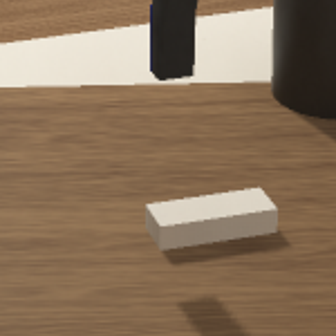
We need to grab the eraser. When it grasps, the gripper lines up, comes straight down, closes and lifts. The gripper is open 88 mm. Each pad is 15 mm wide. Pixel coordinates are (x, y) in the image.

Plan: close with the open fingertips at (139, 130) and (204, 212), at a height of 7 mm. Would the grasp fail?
Yes
